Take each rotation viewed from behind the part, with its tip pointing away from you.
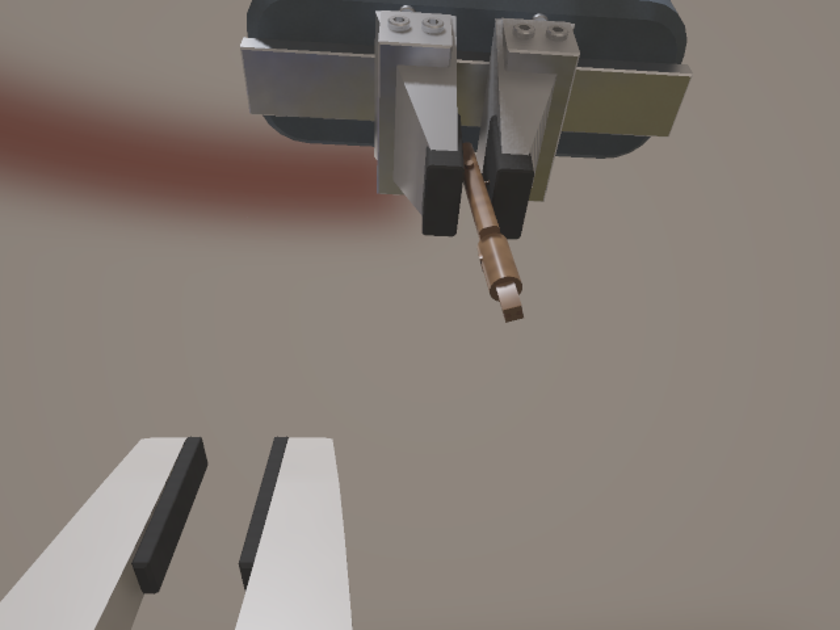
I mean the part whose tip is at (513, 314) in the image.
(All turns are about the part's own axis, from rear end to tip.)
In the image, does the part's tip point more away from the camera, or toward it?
toward
